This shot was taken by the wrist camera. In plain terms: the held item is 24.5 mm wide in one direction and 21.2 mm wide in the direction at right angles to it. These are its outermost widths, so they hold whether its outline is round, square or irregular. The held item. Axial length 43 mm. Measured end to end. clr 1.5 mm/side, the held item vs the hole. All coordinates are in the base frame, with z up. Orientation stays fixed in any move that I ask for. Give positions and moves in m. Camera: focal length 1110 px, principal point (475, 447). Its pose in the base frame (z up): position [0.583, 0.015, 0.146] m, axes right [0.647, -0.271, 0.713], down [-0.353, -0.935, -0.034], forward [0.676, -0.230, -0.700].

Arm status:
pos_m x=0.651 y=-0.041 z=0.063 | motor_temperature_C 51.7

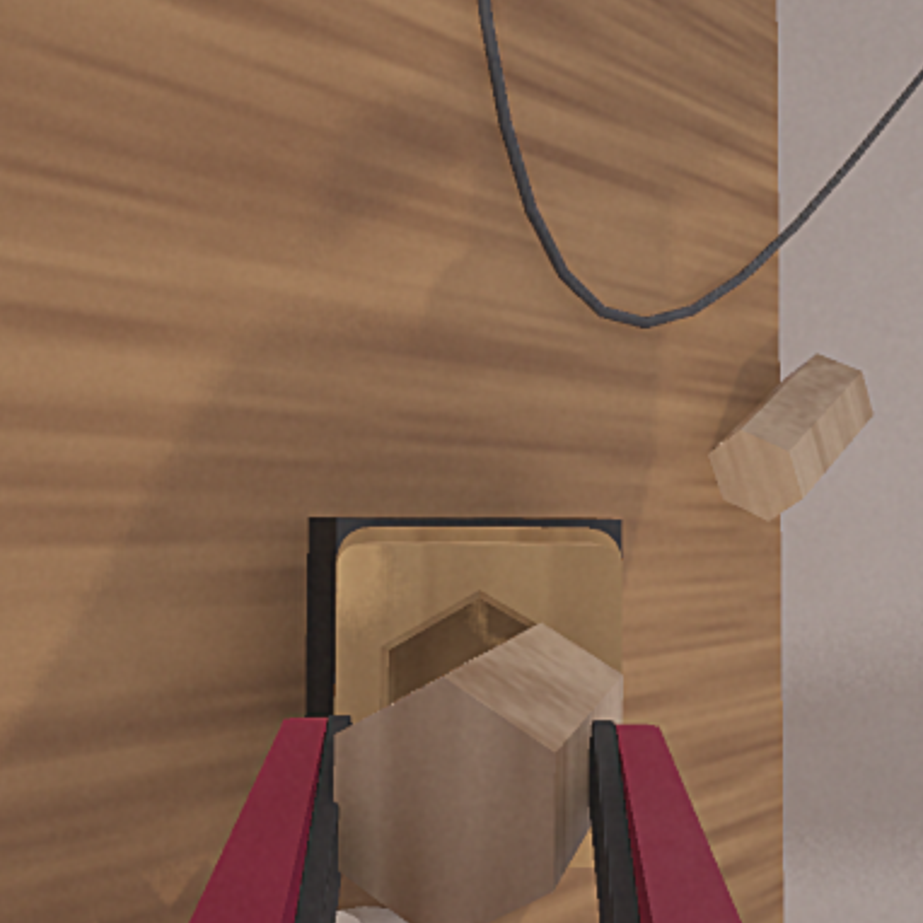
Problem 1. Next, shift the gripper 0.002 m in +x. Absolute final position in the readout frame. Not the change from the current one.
x=0.653 y=-0.041 z=0.063
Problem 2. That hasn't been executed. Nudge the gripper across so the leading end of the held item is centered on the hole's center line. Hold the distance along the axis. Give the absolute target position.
x=0.646 y=-0.038 z=0.057
